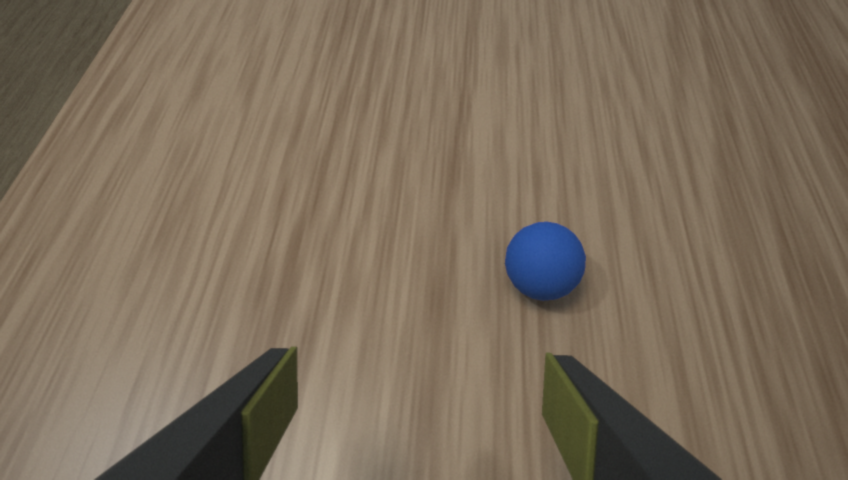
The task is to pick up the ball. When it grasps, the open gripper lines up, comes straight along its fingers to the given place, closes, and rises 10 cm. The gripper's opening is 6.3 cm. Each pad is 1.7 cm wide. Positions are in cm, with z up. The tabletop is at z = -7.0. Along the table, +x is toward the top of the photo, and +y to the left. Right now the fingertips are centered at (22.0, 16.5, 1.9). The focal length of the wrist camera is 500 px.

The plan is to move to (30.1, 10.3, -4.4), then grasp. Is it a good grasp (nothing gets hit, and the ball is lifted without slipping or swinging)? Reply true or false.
true

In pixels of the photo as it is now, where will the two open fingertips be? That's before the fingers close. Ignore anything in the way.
(487, 240) and (626, 244)

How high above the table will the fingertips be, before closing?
2.6 cm

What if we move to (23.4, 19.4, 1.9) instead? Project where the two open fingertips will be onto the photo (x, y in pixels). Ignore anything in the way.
(199, 325) and (431, 331)

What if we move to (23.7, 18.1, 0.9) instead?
(258, 329) and (474, 334)

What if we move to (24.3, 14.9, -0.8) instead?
(373, 329) and (565, 334)

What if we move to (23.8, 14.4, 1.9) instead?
(382, 312) and (610, 317)

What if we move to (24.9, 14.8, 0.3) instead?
(375, 300) and (575, 305)

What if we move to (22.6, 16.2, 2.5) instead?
(308, 344) and (556, 350)

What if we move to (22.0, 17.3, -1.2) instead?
(293, 406) and (496, 411)
